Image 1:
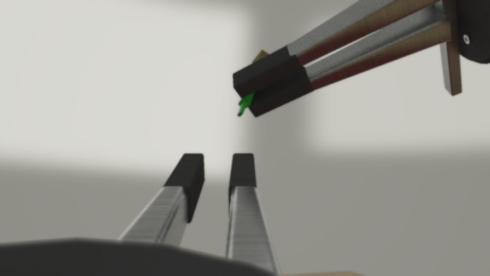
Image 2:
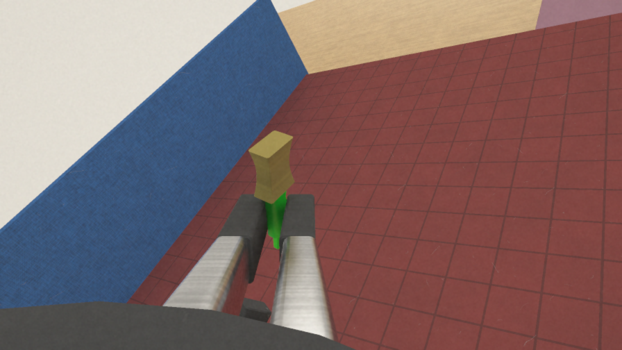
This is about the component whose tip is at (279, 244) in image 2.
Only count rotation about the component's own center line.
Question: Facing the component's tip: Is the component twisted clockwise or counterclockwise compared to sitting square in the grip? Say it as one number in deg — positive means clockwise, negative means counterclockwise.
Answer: -31.6
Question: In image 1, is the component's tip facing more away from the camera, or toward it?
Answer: Toward
